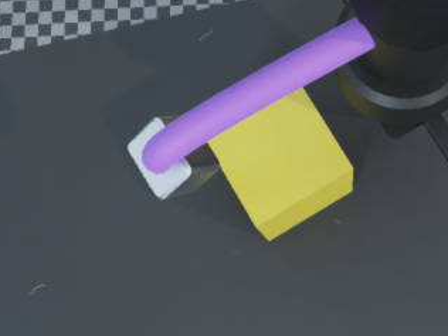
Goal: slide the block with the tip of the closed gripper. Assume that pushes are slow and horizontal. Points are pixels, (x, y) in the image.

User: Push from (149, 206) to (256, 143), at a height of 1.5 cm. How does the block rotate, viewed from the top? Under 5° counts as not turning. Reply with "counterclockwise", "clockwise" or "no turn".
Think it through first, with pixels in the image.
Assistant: In the image, it goes mostly right.
The center of mass is at (282, 164). Projected to the push's height, it's at (284, 171).
The push's line passes above the center of mass.
Pushing right, above the center of mass, turns it clockwise.
Answer: clockwise
